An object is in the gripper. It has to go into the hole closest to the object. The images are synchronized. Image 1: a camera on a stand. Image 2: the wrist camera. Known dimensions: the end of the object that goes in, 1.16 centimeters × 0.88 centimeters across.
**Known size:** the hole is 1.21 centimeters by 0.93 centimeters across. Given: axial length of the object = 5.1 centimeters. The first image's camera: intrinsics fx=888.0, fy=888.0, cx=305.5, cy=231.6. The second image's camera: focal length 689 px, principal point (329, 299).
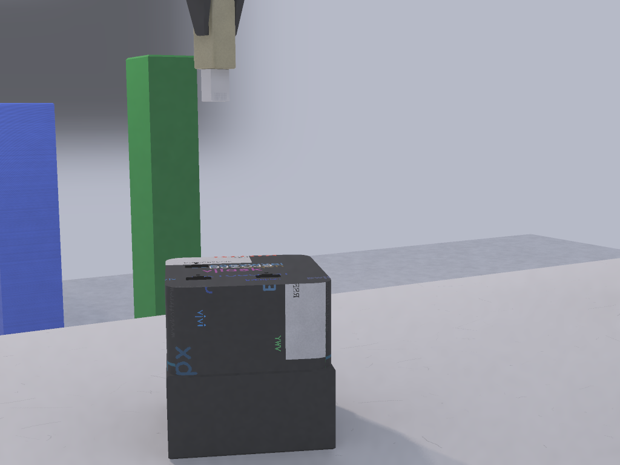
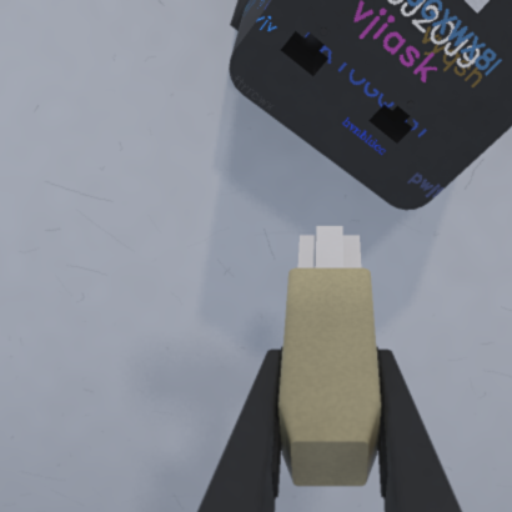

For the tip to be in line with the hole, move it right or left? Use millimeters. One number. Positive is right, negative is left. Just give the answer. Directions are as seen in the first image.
-9.8

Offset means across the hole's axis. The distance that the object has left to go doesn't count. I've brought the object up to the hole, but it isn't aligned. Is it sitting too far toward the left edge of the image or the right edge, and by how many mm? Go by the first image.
The right edge, 9.8 mm

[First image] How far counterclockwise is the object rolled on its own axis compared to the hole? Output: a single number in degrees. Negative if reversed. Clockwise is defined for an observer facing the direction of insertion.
40
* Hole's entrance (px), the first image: (198, 278)
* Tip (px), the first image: (215, 101)
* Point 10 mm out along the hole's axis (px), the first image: (198, 257)
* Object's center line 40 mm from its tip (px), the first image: (214, 13)
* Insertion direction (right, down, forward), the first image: [0.01, 0.99, 0.14]
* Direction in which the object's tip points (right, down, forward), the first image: [0.01, 0.99, 0.14]
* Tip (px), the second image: (329, 248)
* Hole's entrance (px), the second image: (304, 54)
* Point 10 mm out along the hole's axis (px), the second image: (303, 68)
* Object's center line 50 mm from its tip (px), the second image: (329, 456)
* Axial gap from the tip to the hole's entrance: 83.9 mm
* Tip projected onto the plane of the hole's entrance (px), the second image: (329, 77)
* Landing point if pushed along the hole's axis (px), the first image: (219, 278)

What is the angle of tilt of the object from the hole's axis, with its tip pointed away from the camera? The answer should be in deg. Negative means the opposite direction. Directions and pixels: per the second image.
0

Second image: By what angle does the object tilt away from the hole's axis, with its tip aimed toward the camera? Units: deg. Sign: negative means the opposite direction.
0
